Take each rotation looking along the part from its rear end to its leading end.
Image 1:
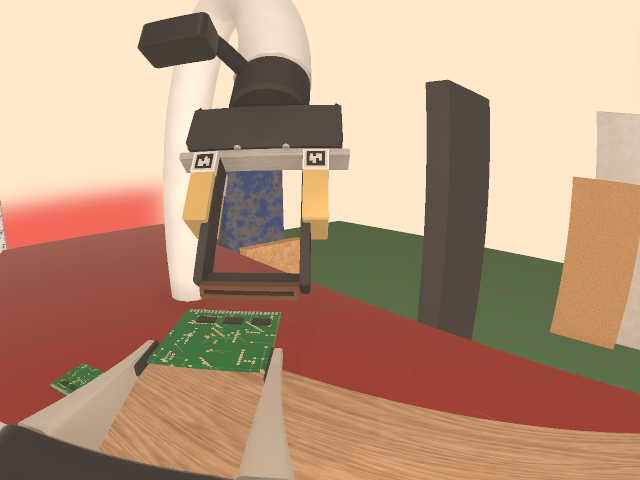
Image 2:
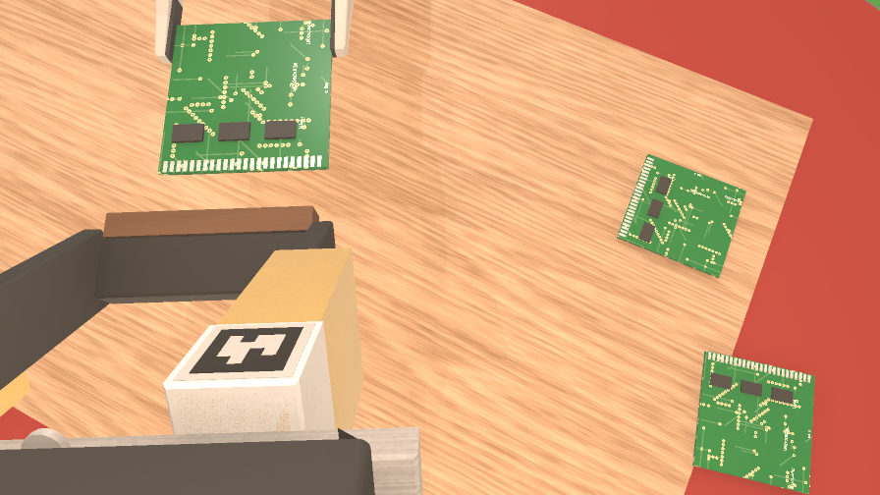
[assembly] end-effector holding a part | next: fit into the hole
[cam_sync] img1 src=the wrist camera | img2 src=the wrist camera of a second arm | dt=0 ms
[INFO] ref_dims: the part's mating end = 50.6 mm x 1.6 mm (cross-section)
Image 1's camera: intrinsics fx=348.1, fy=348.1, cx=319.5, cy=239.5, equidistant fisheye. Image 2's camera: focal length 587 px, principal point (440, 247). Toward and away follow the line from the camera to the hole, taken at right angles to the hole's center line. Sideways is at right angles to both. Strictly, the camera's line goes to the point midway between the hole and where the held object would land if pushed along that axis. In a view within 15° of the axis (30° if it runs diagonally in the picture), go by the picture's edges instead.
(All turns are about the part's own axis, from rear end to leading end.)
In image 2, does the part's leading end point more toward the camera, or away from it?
Toward
